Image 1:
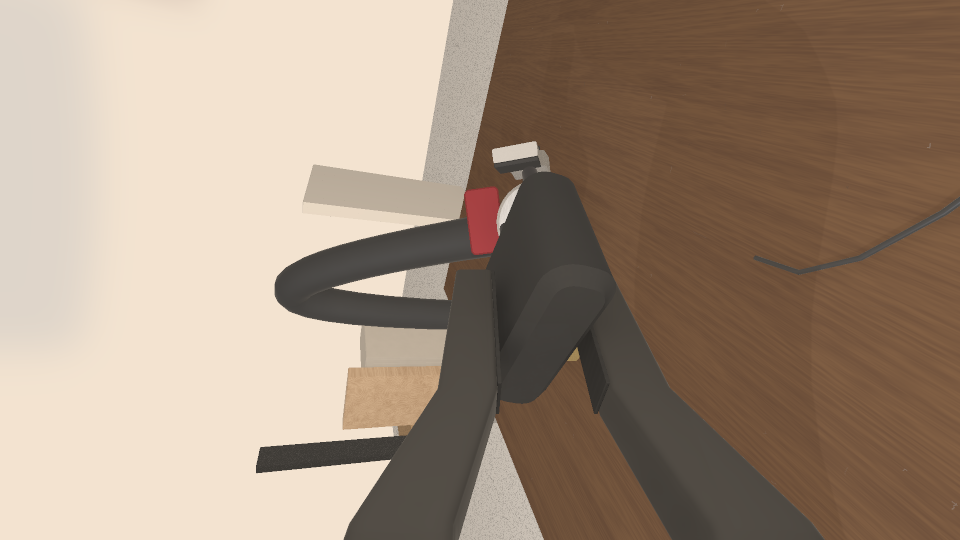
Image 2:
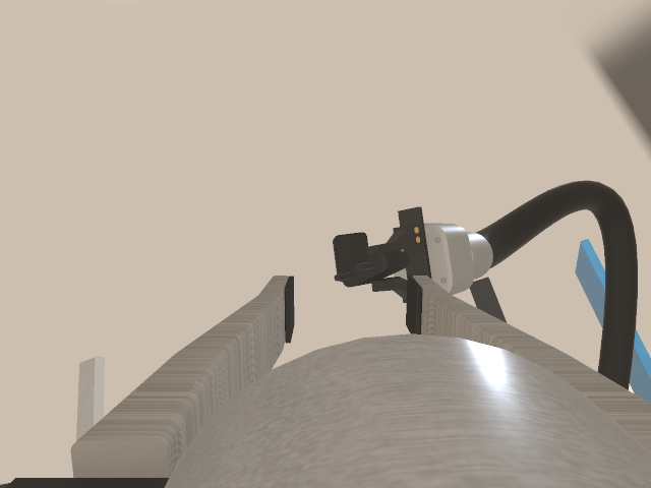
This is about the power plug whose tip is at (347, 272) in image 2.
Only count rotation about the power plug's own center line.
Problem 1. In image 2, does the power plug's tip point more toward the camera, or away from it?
Toward
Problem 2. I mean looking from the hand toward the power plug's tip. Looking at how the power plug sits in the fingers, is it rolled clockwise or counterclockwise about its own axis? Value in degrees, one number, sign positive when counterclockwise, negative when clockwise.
-16
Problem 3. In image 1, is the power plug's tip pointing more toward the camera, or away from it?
Away
